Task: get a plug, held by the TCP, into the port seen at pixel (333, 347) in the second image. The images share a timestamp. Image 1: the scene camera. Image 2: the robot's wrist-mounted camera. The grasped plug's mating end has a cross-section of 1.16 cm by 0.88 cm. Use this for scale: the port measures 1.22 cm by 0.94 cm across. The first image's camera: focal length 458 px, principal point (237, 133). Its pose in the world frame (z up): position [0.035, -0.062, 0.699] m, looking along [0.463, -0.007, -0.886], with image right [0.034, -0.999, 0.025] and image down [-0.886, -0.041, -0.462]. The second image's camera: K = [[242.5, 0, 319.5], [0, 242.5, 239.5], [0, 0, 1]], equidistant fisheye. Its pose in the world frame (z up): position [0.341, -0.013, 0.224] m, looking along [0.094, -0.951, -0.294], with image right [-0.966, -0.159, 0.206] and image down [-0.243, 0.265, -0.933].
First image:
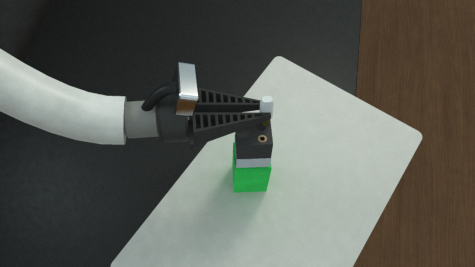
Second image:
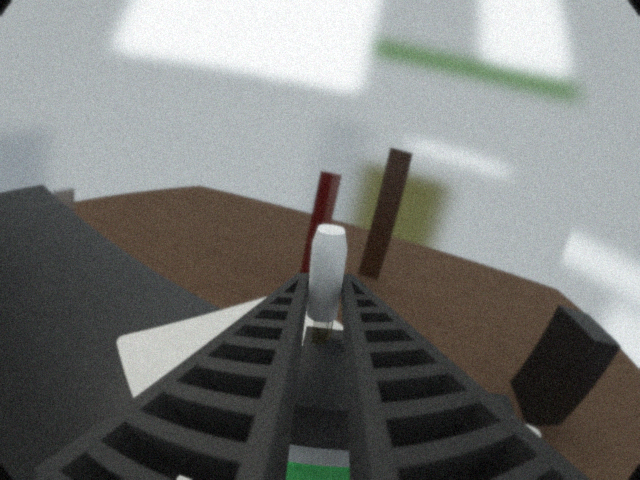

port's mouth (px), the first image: (261, 127)
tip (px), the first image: (265, 122)
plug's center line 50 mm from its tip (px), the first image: (267, 100)
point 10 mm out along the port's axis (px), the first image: (261, 123)
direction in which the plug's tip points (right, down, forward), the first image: [0.00, 0.56, 0.83]
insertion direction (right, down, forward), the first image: [-0.02, 0.56, 0.83]
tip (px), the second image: (318, 336)
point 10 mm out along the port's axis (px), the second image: (336, 330)
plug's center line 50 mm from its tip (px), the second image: (330, 235)
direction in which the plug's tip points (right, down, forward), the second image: [-0.09, 0.95, 0.31]
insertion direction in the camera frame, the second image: [-0.09, 0.95, 0.29]
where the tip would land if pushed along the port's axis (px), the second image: (318, 336)
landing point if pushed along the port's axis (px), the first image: (265, 122)

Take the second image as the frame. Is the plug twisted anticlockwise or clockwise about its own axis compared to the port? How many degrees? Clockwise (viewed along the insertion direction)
anticlockwise, 3 degrees

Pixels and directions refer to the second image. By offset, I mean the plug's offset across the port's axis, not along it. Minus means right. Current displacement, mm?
8 mm

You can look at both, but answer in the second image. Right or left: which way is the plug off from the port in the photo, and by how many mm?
Left, 8 mm

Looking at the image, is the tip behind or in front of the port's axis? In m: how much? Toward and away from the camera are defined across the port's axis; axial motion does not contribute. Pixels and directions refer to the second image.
behind, 0.006 m

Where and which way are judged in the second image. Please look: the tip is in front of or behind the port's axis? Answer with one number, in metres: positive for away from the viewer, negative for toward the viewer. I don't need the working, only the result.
0.006
